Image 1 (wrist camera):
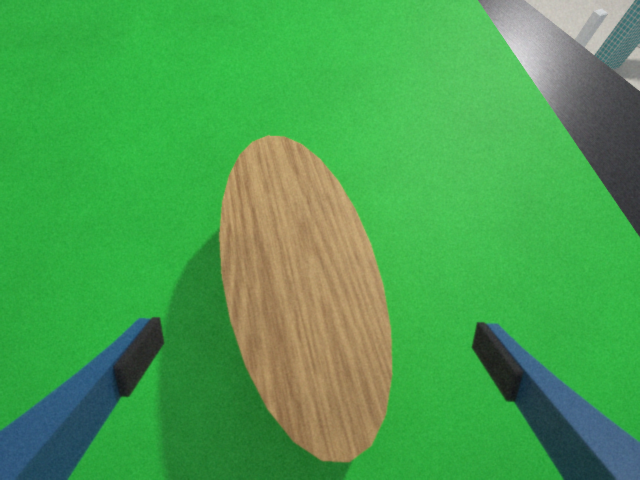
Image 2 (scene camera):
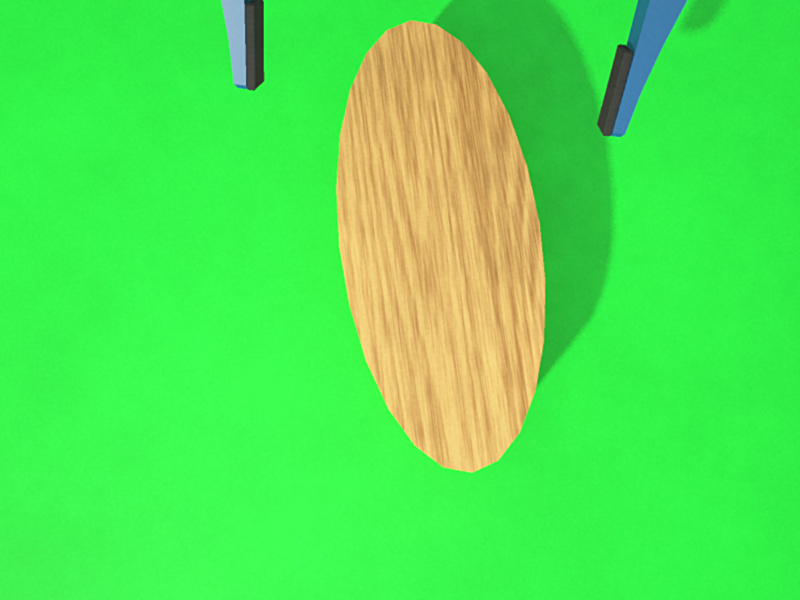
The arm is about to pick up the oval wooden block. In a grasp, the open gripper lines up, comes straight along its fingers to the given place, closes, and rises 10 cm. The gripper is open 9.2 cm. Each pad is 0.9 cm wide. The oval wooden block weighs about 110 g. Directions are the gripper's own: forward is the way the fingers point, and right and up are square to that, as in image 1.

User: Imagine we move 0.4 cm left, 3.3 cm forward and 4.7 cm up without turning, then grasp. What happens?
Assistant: The fingers miss it, and close on air.

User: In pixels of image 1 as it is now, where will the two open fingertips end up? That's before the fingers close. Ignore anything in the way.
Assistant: [171, 152] and [444, 158]
